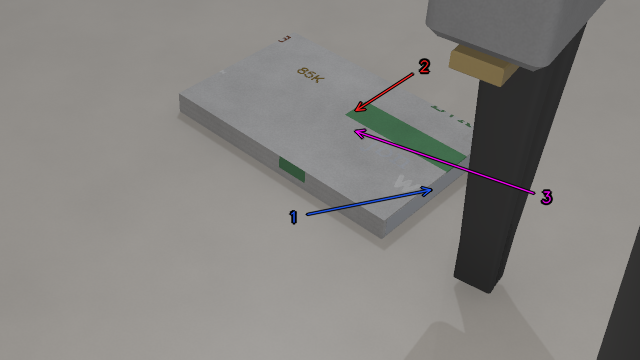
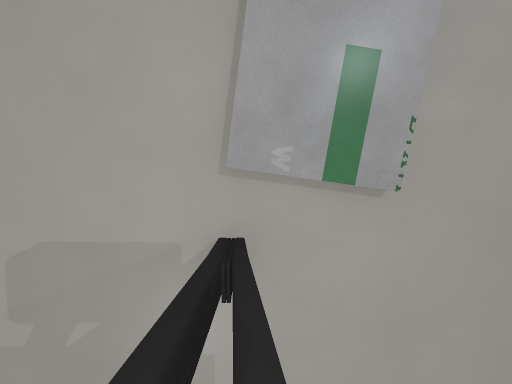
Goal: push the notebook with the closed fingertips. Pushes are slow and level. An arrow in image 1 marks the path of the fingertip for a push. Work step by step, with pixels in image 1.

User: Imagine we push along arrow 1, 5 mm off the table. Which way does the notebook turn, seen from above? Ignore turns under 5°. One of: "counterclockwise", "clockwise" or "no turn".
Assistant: Center of mass: (332, 123)
Path: (307, 214) to (430, 189)
Looking along the push, its line passes 58 mm right of the center of mass.
Pushing on the right turns it counterclockwise.
Answer: counterclockwise
